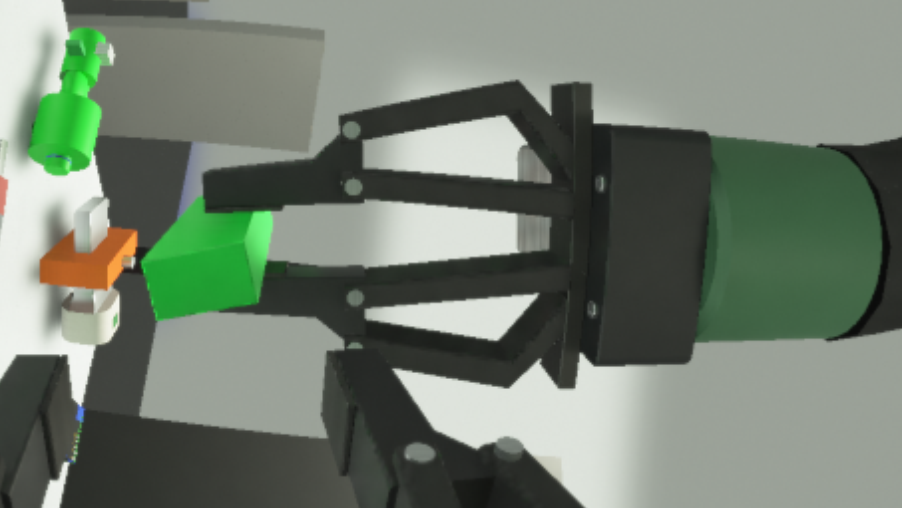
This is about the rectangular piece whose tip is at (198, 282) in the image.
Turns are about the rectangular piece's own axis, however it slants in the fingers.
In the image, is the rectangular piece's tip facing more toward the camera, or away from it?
toward

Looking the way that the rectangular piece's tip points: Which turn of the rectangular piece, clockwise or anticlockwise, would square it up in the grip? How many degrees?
anticlockwise, 9°

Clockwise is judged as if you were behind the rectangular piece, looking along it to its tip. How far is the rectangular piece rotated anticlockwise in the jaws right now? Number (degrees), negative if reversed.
-9
